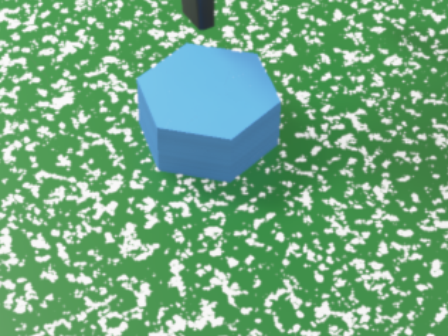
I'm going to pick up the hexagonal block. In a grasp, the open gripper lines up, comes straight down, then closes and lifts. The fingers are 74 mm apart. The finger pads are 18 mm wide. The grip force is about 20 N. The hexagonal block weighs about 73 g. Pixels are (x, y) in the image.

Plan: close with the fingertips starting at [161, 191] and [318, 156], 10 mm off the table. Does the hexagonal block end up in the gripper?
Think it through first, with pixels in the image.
Way in: clear.
The fingers overlap it by 18 mm from their tips.
They meet a corner or a slope.
That's too steep for friction to hold.
Answer: No.
